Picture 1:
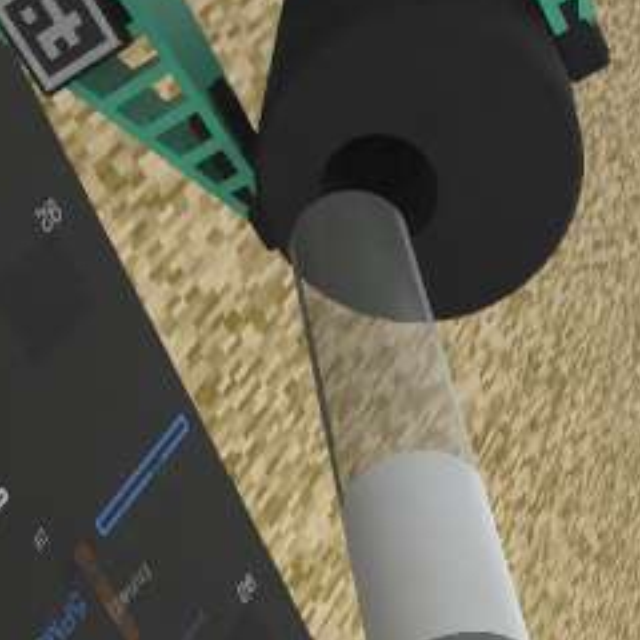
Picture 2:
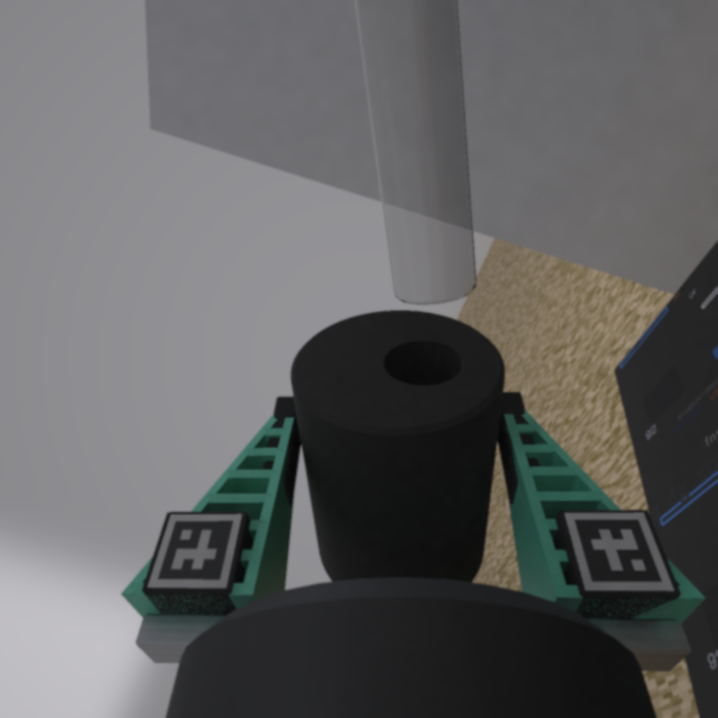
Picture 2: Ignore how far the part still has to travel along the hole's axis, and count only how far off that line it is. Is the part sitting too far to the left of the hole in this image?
No
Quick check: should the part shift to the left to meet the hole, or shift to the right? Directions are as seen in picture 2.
It should shift to the left.
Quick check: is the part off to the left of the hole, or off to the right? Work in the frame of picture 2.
It's off to the right.
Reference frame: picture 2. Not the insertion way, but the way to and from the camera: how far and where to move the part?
4.1 mm farther from the camera
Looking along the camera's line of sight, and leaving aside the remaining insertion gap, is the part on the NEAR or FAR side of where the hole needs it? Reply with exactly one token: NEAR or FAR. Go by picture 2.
NEAR
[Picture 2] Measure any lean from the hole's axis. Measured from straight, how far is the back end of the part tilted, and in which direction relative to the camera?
9°, away from the camera
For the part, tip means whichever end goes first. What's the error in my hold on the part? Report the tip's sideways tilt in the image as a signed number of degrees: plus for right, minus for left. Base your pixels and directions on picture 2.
7°
